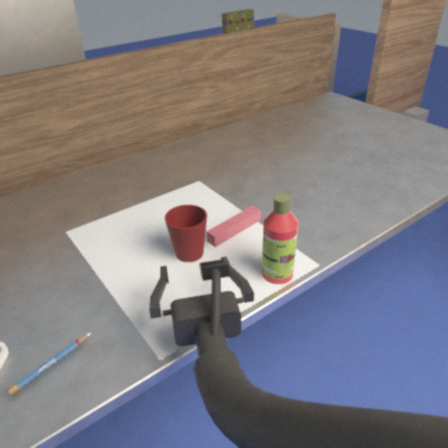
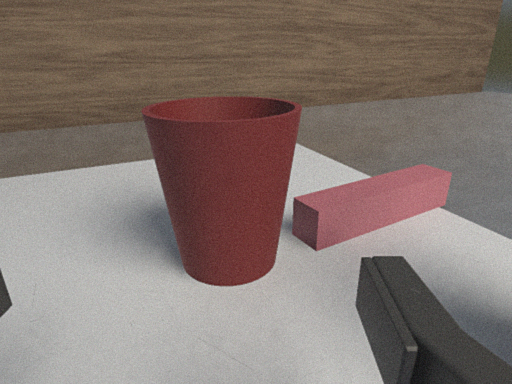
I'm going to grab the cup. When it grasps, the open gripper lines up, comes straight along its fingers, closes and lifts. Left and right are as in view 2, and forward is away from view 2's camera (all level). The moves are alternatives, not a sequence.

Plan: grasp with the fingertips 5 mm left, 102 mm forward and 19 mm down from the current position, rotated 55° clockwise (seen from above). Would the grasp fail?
No

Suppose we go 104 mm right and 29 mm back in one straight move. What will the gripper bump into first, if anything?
Nothing

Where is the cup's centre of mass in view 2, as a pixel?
(226, 193)
